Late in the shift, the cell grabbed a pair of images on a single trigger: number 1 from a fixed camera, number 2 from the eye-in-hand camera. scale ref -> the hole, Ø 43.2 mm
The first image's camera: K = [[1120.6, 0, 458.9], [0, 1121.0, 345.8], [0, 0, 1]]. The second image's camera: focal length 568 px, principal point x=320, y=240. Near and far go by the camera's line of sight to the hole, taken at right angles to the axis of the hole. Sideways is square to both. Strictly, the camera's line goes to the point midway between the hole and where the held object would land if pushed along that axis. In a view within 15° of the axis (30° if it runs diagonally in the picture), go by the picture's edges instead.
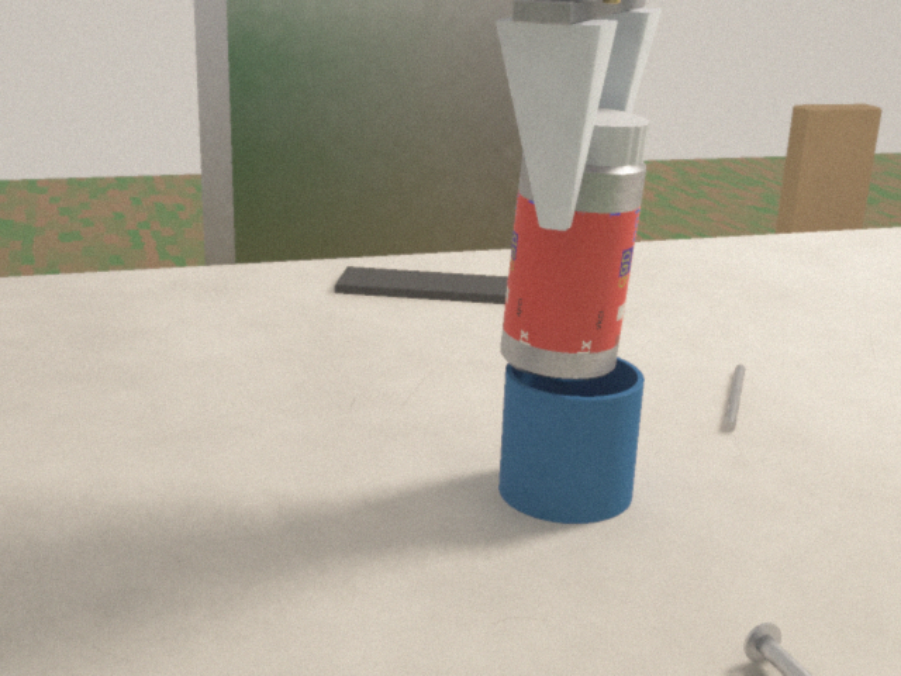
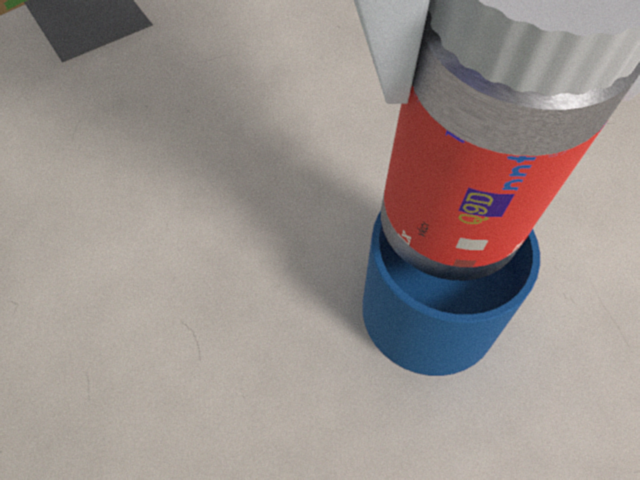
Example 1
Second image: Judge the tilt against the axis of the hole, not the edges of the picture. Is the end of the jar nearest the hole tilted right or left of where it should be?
left

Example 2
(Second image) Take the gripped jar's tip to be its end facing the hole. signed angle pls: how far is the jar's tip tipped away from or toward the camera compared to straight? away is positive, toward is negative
+2.7°

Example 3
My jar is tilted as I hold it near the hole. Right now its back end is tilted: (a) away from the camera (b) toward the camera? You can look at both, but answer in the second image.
b

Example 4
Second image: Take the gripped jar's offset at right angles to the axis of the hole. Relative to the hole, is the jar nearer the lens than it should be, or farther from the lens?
Farther

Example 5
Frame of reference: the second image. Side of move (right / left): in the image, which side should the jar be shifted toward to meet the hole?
Right

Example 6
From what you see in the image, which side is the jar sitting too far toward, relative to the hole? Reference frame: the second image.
The left
